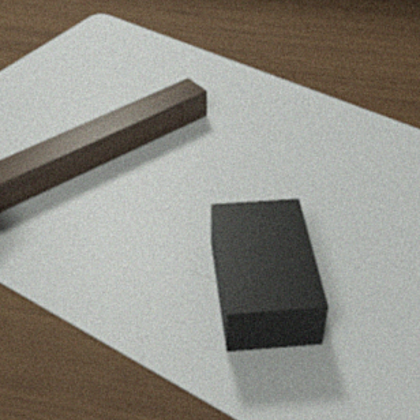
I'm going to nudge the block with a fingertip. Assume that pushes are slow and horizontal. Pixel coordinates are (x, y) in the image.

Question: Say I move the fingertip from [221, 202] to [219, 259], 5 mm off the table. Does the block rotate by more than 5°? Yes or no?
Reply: Yes
